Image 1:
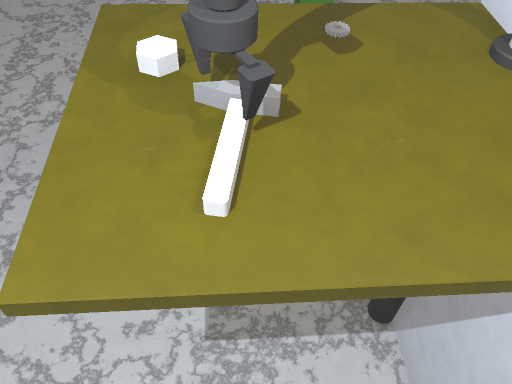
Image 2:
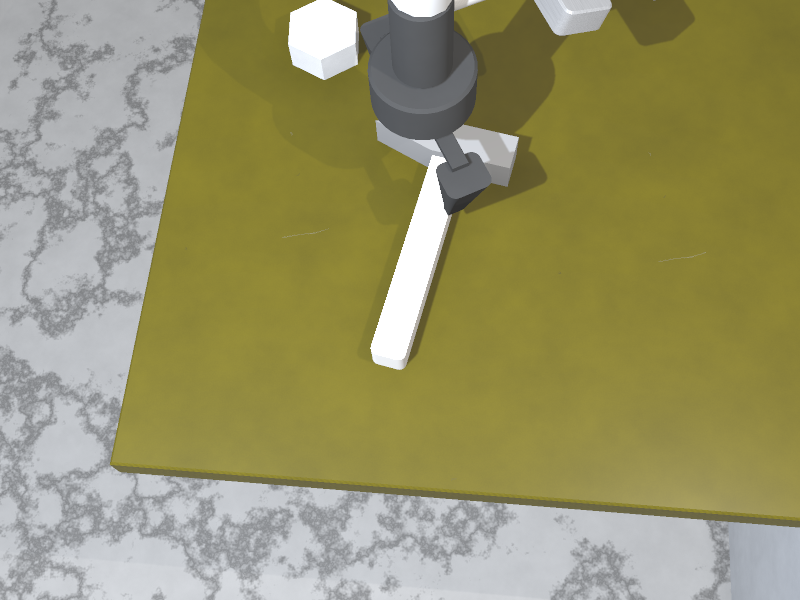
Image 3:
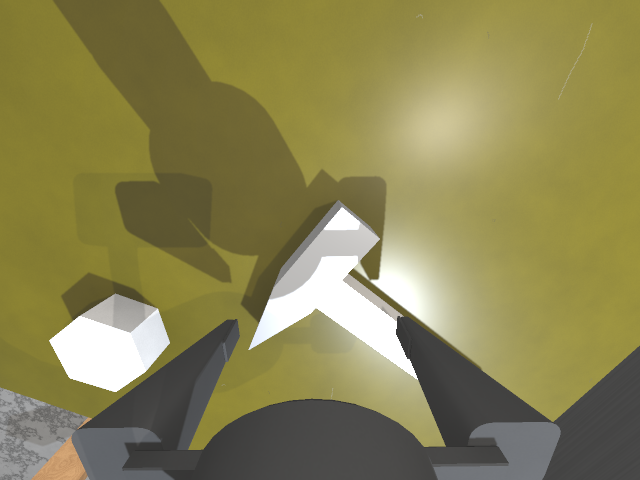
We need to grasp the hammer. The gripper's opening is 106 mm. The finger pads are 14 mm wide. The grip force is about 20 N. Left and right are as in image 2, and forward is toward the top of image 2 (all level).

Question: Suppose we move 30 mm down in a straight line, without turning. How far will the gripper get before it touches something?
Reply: About 12 mm
